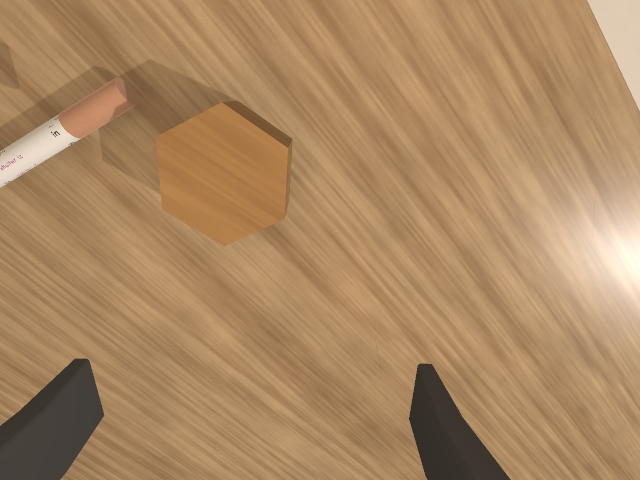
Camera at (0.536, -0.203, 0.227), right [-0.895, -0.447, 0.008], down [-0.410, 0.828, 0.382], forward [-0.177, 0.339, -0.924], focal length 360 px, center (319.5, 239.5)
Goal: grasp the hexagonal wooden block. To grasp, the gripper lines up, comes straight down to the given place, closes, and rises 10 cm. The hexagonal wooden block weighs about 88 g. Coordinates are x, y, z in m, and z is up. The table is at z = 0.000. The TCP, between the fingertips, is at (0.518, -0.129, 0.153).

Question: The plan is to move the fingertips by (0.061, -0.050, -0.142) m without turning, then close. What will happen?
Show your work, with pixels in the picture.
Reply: Open fingertips: (151, 94) and (305, 98)
Their height above the table: 0.011 m
Way in: clear.
The fingers overlap it by 0.026 m from their tips.
They meet a corner or a slope.
That's too steep for friction to hold.
Answer: It slips out as the fingers close.

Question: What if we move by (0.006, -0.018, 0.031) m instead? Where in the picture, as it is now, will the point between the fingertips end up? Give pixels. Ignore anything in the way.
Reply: (234, 449)

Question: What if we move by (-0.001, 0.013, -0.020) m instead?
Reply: (252, 371)

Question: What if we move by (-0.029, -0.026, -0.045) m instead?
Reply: (372, 278)
